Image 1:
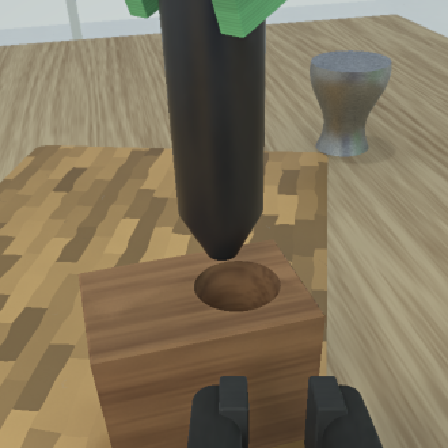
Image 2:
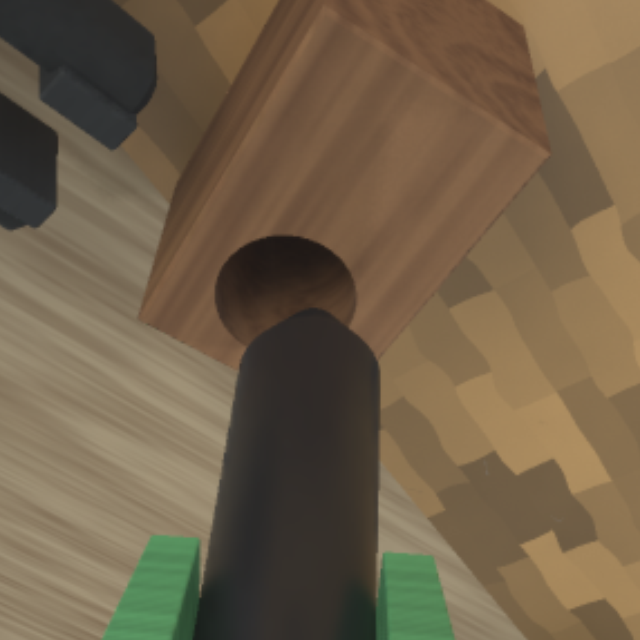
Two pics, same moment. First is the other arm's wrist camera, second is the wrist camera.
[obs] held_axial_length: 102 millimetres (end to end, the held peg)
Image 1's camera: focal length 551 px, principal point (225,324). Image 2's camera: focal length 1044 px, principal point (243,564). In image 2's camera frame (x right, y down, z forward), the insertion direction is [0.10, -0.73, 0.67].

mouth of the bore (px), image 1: (237,284)
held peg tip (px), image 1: (222,252)
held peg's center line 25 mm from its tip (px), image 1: (219,170)
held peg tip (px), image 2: (313,330)
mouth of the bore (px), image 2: (285,299)
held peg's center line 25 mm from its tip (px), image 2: (305,422)
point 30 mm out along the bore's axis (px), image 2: (272,405)
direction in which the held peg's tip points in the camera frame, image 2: [0.10, -0.73, 0.67]
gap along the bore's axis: 9 mm
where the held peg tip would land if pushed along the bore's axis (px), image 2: (316,300)
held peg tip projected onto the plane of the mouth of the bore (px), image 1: (223,277)
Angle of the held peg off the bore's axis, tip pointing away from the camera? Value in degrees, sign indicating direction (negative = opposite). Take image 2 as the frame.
0.1
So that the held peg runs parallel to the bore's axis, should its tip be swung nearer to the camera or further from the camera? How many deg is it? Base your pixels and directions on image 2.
0.1 deg nearer
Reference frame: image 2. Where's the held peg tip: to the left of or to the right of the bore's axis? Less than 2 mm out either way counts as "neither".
right
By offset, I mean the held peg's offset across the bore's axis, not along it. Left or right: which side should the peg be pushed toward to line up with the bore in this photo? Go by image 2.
left
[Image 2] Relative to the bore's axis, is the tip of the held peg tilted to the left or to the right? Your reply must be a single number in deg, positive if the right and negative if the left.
0.2
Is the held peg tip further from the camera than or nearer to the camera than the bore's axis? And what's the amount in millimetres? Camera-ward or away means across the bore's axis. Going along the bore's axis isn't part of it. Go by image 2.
0 mm
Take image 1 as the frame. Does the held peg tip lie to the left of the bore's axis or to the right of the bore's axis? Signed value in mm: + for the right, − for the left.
-4
